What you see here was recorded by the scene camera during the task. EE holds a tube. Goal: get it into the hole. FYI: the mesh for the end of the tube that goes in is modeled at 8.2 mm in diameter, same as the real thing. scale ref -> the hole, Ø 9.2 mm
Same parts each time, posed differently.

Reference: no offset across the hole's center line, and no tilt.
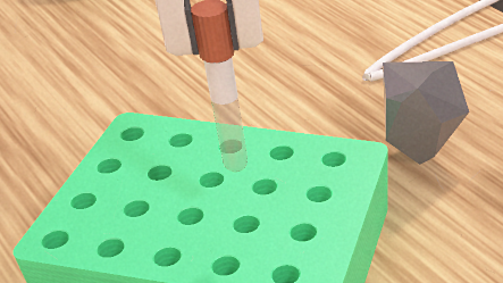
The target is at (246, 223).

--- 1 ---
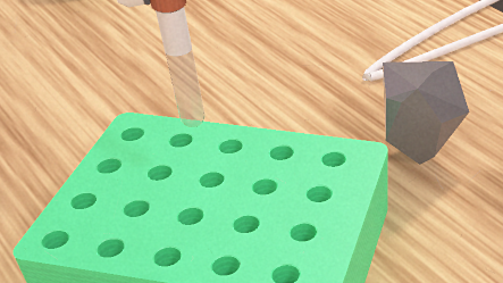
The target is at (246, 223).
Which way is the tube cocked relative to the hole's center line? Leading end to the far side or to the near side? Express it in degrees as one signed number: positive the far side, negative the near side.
0
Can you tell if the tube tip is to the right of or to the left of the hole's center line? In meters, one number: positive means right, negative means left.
-0.011
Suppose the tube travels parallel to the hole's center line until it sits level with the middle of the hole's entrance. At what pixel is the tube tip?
(210, 204)

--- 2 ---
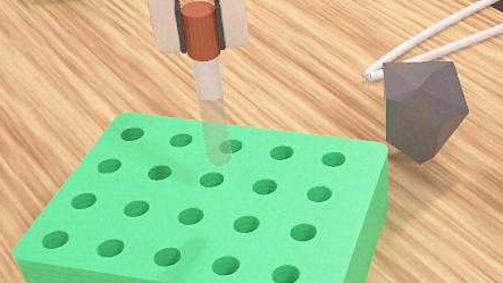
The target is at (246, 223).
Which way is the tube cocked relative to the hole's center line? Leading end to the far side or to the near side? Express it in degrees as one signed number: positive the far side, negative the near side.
0
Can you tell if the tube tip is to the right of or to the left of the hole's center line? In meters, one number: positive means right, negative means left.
-0.005
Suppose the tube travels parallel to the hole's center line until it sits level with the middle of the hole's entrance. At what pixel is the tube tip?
(227, 203)

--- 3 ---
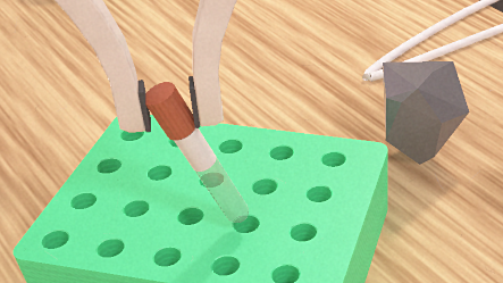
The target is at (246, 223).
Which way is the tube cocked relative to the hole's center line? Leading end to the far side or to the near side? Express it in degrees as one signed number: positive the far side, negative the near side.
1
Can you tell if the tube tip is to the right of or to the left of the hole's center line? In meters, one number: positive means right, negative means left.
-0.001
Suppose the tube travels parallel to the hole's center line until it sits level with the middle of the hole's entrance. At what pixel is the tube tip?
(243, 226)

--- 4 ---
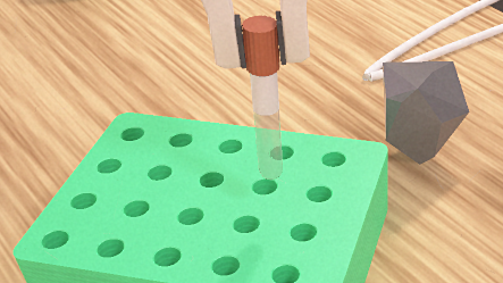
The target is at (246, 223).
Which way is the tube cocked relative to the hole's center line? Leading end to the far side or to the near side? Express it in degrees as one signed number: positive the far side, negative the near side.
1
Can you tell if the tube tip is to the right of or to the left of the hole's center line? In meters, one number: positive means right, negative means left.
0.011
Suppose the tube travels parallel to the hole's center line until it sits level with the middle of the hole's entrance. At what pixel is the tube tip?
(276, 213)

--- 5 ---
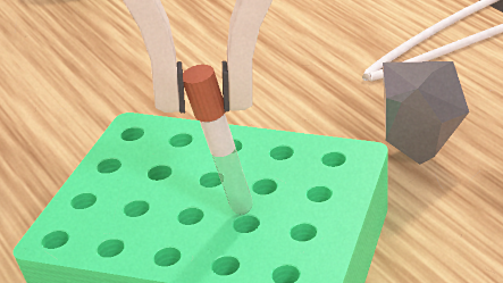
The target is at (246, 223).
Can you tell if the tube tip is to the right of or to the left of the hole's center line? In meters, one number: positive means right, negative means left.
0.000
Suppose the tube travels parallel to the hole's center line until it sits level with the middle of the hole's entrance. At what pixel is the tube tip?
(244, 214)

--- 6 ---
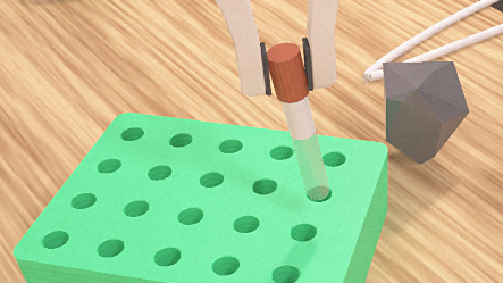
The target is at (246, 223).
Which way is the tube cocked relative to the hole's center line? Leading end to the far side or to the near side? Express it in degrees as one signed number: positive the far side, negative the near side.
0
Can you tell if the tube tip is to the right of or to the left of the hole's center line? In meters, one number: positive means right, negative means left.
0.026
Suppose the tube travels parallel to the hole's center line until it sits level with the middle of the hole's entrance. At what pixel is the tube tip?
(321, 219)
